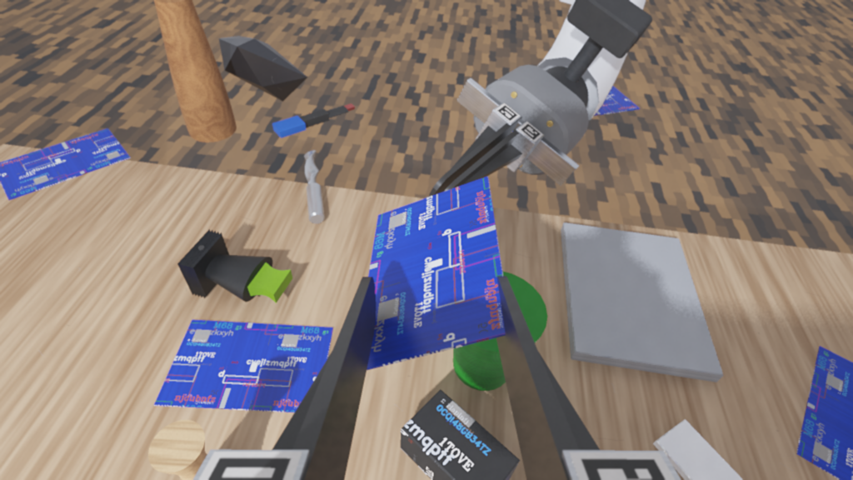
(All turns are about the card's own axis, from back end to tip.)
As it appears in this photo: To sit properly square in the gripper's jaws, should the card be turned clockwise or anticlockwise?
Clockwise

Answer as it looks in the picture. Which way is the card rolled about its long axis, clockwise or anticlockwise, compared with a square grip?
Anticlockwise
